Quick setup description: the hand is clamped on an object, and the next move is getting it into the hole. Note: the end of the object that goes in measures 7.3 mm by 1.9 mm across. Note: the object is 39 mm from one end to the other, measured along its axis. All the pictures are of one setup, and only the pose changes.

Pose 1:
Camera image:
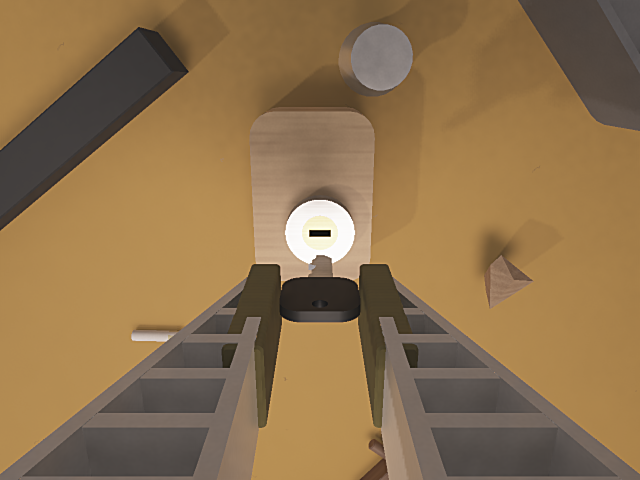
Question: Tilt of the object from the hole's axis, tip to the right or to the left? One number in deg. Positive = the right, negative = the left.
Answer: 0
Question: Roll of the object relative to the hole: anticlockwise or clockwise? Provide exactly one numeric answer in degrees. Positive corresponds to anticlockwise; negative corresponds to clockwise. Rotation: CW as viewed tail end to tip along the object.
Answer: 0
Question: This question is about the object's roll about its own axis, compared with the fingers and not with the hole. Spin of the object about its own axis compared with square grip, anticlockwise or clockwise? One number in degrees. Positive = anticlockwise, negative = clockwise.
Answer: 0
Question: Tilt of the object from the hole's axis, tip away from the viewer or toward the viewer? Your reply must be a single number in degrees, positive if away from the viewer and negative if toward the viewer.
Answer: 0
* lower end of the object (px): [319, 257]
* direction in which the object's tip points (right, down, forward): [0.00, -0.33, 0.94]

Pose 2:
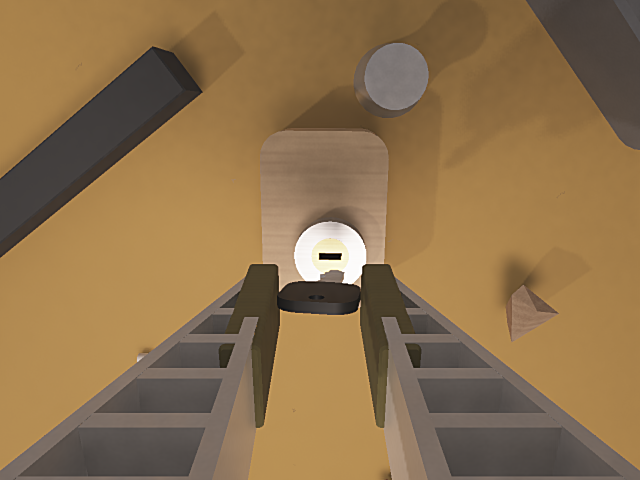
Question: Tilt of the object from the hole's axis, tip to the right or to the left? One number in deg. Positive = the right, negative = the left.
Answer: 6
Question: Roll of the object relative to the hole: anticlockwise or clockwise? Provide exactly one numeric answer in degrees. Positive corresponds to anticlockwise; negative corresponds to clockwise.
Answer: 0
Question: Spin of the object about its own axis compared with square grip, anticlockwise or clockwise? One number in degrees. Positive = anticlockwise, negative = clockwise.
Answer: -1
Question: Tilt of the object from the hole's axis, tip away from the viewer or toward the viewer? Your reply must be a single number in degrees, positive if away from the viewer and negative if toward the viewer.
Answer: 7
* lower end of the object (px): [334, 272]
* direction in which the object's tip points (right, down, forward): [0.16, -0.15, 0.98]

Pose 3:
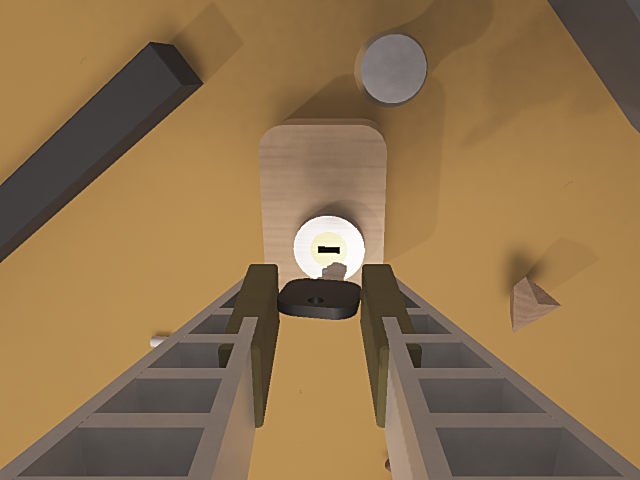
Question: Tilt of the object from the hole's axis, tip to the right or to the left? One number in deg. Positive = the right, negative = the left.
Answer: 5
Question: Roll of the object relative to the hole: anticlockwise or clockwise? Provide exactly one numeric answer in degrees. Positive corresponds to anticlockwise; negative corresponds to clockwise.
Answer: -1
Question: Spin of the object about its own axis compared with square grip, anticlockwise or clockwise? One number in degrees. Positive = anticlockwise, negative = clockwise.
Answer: -1
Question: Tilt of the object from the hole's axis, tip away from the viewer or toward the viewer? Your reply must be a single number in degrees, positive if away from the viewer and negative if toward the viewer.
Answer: 5
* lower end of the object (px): [336, 265]
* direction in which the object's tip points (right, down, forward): [0.18, -0.24, 0.95]

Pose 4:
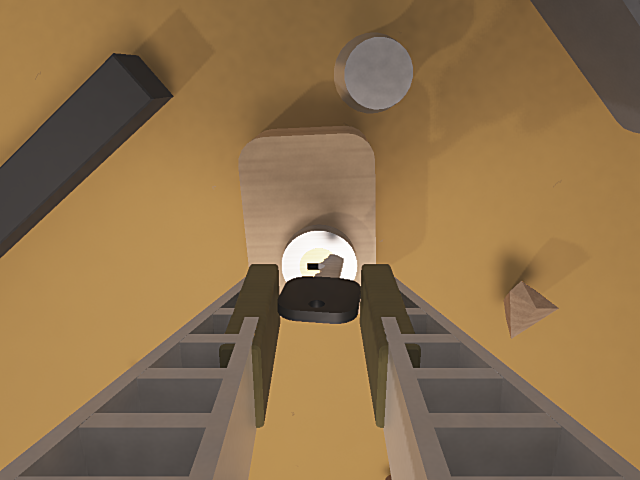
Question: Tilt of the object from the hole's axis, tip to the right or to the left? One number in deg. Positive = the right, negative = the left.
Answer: 7
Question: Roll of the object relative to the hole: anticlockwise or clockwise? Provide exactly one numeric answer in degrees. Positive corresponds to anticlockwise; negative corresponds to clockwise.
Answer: -3
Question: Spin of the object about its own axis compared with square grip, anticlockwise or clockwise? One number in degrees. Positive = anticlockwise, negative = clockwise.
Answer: 0
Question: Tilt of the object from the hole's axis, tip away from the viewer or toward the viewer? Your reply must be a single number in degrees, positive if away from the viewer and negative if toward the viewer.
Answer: -1
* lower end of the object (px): [333, 256]
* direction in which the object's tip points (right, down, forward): [0.14, -0.33, 0.93]
